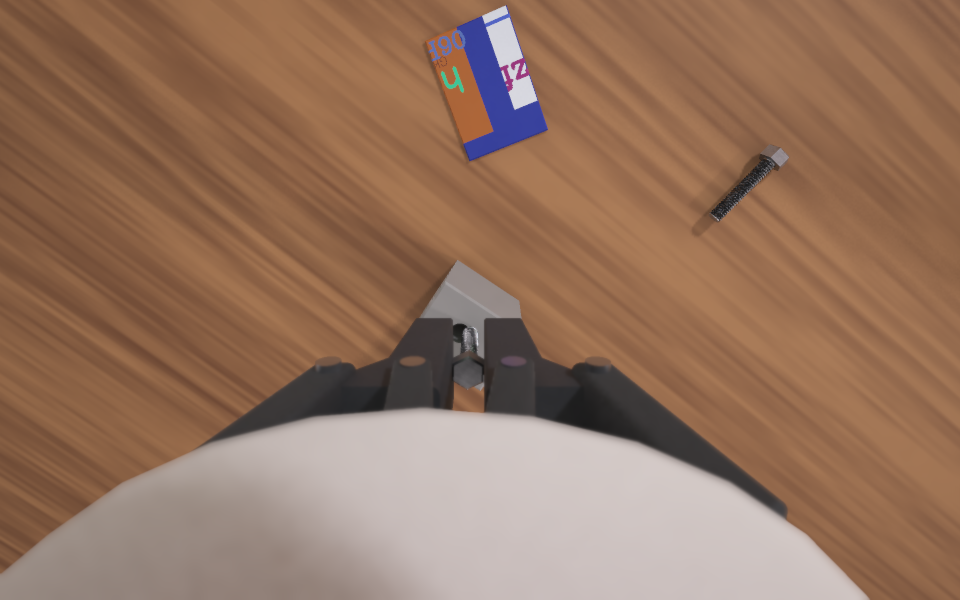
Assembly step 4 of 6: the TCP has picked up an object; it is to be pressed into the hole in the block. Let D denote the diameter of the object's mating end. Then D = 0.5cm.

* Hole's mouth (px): (460, 333)
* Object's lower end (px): (470, 334)
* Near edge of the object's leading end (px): (472, 326)
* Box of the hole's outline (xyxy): [449, 323, 470, 343]
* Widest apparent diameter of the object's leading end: 16 px
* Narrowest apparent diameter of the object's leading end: 15 px
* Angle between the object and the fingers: 0 deg
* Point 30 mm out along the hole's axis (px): (449, 370)
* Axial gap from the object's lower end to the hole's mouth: 1.3 mm
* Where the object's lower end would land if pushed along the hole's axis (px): (470, 332)
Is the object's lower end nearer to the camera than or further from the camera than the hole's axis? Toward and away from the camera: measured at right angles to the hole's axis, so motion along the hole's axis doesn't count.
Nearer
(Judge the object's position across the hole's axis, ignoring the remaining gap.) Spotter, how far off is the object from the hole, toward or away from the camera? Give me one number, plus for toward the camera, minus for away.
+1.0 mm
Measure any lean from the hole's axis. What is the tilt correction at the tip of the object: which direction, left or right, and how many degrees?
Right, 3°
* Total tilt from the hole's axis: 3 deg
